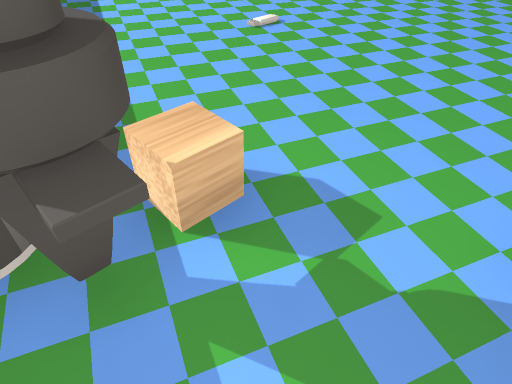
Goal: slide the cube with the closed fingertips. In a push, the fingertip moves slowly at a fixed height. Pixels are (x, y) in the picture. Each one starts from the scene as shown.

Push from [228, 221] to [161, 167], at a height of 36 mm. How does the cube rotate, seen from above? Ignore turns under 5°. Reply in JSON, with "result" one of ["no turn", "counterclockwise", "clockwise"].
{"result": "clockwise"}

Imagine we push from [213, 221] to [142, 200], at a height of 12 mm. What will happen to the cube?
It slides, and turns clockwise by about 40° (seen from above).

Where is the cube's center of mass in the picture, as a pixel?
[187, 163]

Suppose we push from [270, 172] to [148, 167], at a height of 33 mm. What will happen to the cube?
It slides, and turns clockwise by about 30° (seen from above).

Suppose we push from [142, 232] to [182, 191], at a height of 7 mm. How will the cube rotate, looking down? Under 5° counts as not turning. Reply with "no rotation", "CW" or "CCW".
no rotation

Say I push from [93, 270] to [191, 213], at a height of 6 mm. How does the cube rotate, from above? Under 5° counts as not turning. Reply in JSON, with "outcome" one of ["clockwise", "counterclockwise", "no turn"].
{"outcome": "counterclockwise"}
